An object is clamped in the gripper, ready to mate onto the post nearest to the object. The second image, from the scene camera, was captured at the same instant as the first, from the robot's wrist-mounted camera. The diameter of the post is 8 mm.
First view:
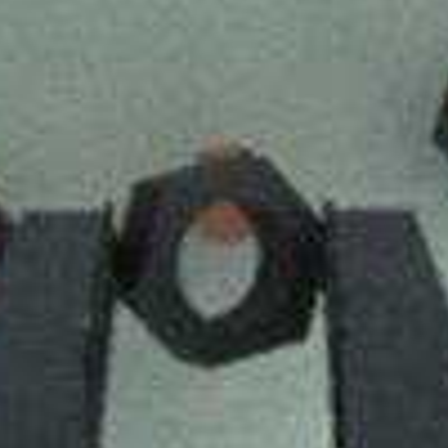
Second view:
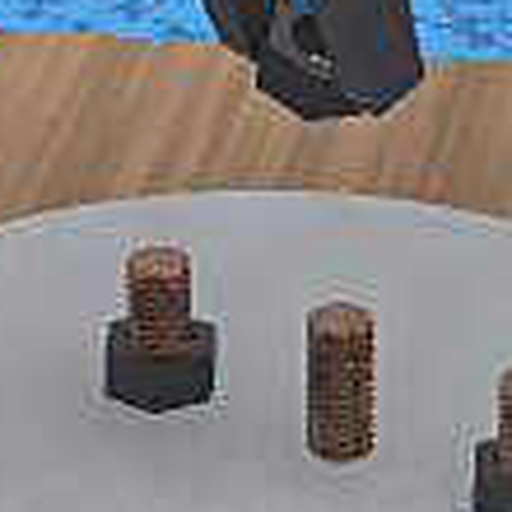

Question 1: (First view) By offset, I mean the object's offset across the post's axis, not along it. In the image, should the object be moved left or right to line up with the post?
Right
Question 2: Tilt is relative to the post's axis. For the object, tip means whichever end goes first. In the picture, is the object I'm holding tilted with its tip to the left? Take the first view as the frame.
Yes
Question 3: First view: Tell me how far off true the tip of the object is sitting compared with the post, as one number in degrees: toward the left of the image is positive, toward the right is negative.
22°
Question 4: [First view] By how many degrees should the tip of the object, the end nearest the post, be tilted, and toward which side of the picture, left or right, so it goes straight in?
22° to the right
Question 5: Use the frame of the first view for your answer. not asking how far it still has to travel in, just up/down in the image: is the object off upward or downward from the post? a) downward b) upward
a
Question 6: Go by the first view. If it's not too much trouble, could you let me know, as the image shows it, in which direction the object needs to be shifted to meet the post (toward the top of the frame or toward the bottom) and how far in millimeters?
Toward the top of the frame, 2.9 mm
